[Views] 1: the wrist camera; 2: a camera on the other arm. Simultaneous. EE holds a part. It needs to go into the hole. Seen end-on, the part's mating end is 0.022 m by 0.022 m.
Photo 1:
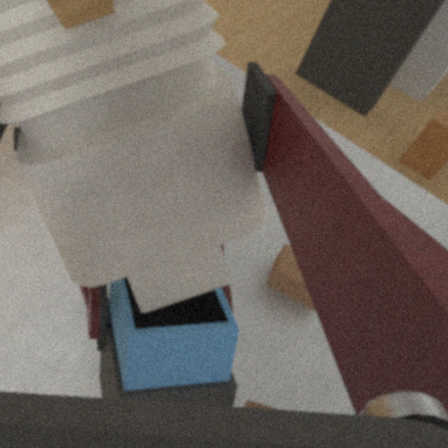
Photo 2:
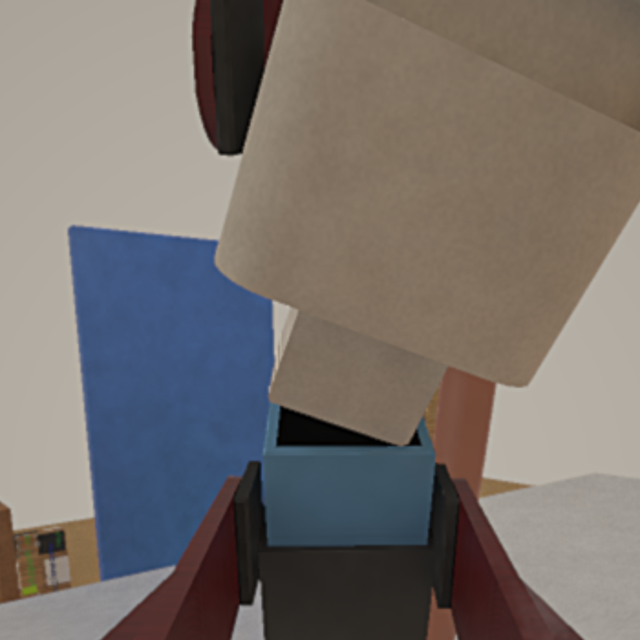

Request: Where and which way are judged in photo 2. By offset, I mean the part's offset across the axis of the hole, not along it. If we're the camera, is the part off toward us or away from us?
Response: toward us
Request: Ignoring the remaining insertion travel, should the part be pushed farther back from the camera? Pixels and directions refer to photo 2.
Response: Yes.
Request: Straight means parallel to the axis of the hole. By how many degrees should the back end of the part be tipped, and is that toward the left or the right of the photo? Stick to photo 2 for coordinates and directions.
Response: 20°, toward the left.
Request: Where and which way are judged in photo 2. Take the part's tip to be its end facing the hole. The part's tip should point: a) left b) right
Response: b
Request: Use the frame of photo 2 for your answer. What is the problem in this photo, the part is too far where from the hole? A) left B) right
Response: A
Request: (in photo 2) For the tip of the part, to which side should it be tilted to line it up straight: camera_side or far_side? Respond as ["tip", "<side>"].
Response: ["tip", "camera_side"]
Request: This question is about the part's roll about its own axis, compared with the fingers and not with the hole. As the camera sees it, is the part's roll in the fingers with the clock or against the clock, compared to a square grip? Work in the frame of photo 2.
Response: against the clock
